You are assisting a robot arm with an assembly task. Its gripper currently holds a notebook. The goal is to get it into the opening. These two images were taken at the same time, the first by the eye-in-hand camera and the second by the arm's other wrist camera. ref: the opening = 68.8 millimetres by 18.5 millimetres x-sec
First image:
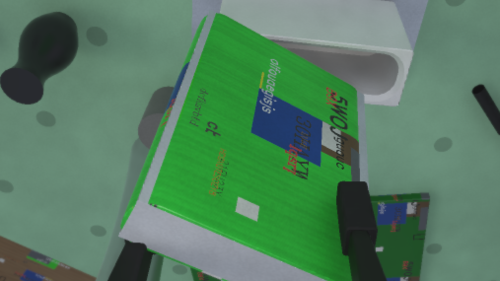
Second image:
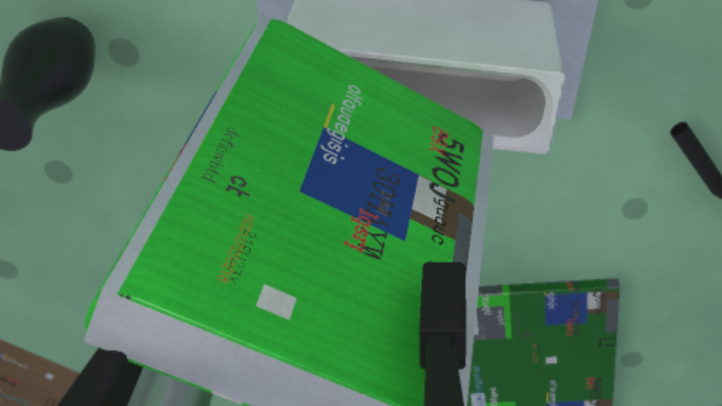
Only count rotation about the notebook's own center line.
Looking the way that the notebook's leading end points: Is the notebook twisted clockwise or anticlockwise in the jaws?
clockwise
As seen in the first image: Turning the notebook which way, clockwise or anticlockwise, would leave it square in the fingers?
anticlockwise
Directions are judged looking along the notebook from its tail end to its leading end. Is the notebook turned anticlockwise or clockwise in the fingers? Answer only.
clockwise
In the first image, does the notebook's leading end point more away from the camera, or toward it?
away
